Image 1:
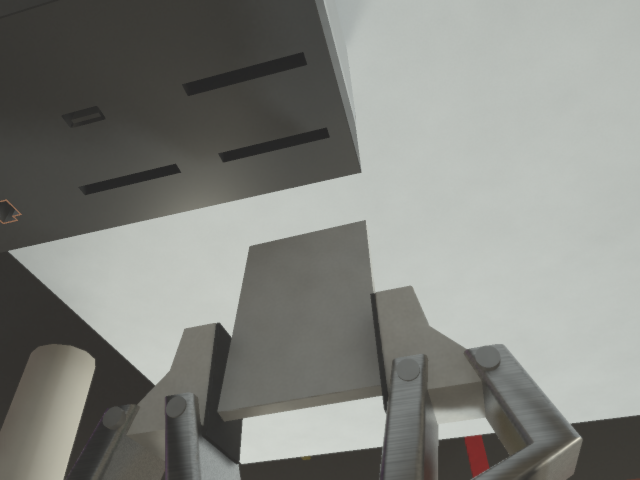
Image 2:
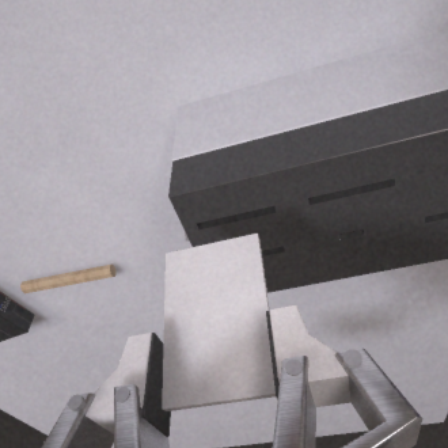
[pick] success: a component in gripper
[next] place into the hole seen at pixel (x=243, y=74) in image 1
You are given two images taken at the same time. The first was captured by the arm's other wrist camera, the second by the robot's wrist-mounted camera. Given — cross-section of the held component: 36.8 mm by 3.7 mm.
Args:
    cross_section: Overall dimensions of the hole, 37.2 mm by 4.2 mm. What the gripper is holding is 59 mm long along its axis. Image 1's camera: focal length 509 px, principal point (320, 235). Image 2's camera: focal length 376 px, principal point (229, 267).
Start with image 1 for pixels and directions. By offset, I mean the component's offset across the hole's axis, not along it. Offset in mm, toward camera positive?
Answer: -35.6 mm
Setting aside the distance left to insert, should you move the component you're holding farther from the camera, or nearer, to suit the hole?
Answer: Nearer
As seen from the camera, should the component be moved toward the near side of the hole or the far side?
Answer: near
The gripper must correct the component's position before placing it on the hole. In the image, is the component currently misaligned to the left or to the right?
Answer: To the right
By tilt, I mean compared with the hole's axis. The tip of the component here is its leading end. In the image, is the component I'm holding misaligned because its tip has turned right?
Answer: Yes
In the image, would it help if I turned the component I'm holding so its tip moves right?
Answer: No
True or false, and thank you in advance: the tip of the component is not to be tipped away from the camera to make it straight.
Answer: True
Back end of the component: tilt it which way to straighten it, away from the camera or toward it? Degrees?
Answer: Away from the camera, 10°
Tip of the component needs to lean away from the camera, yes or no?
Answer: No
